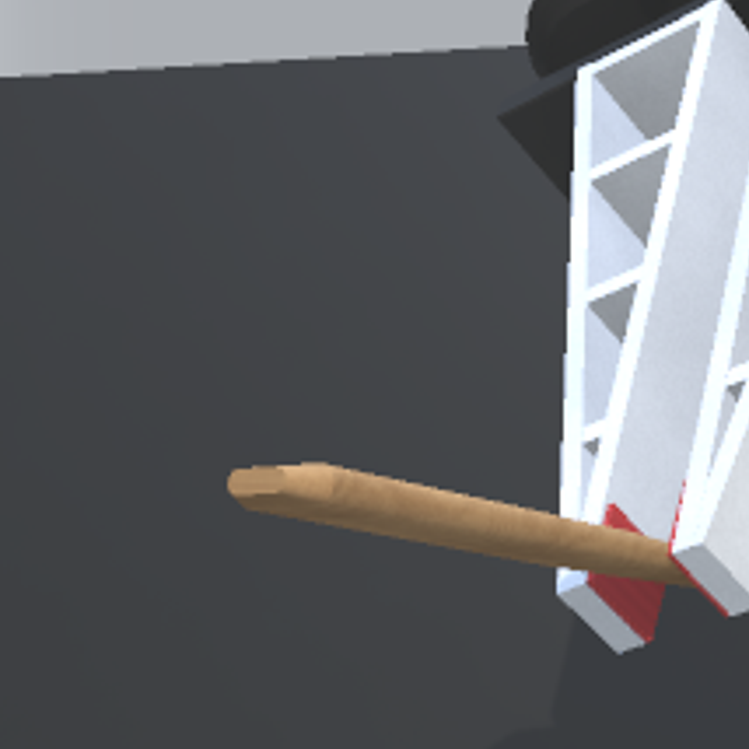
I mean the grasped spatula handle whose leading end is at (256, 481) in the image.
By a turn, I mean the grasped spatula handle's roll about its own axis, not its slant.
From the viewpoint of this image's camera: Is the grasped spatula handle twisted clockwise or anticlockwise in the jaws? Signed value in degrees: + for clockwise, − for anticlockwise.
15
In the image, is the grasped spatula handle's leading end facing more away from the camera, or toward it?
toward
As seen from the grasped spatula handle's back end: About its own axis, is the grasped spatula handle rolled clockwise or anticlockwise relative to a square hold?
anticlockwise
